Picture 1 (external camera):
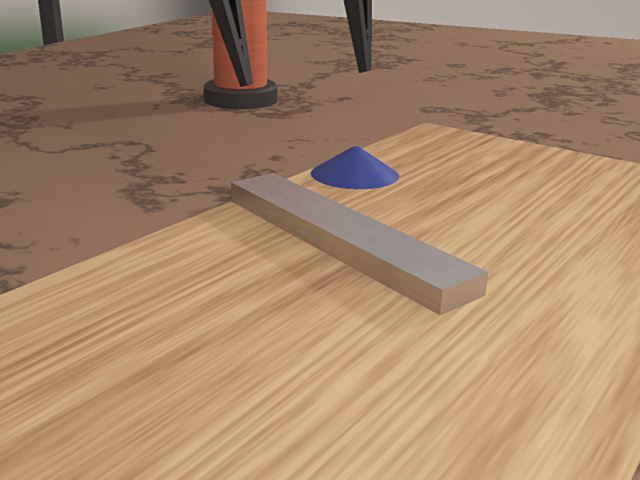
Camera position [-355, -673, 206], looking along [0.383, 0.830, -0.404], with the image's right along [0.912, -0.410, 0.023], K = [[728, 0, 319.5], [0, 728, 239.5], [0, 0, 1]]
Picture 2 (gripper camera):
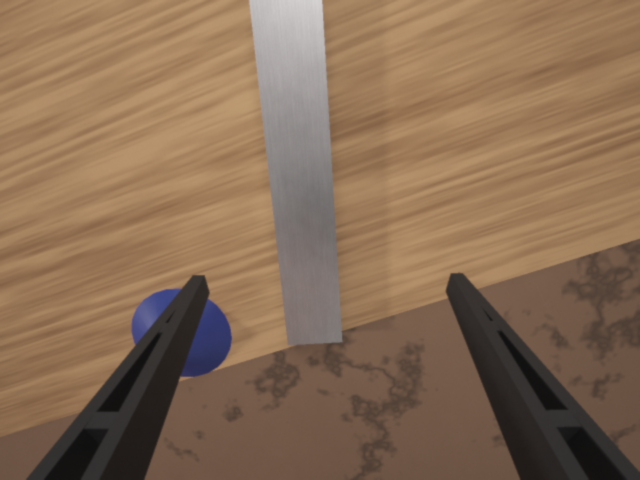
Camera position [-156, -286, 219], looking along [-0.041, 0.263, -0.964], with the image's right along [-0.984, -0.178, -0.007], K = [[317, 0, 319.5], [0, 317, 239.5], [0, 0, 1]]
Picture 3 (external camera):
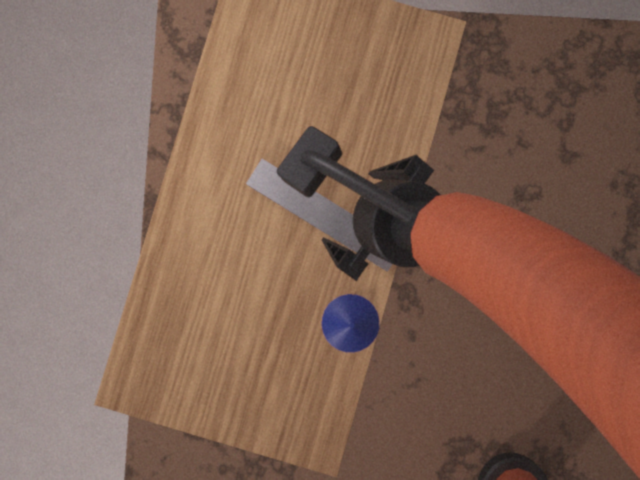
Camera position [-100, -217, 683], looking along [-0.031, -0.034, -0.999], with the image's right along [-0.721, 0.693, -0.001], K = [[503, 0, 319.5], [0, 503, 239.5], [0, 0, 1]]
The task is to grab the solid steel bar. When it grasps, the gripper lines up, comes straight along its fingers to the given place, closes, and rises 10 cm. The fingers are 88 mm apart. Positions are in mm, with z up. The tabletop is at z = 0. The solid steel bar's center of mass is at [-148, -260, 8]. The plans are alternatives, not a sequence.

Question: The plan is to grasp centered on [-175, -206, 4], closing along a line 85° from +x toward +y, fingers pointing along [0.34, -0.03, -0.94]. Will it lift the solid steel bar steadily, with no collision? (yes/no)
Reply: no

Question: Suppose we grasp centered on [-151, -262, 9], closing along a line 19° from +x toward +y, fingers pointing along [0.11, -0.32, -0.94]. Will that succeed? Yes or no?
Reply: Yes

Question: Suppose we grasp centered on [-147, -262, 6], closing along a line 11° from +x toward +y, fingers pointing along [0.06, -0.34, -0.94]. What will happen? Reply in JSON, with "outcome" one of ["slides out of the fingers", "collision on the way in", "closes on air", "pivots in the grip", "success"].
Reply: {"outcome": "success"}

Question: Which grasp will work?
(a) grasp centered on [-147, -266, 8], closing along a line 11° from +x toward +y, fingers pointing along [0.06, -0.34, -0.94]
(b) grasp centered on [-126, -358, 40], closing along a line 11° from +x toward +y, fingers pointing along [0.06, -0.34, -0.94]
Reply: (a)

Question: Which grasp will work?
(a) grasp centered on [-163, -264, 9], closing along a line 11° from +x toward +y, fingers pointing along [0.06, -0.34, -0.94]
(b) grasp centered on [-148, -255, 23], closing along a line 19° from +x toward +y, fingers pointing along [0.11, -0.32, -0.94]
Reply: (a)

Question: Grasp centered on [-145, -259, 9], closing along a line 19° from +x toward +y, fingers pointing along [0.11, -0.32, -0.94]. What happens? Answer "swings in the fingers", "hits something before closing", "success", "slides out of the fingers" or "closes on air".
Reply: success
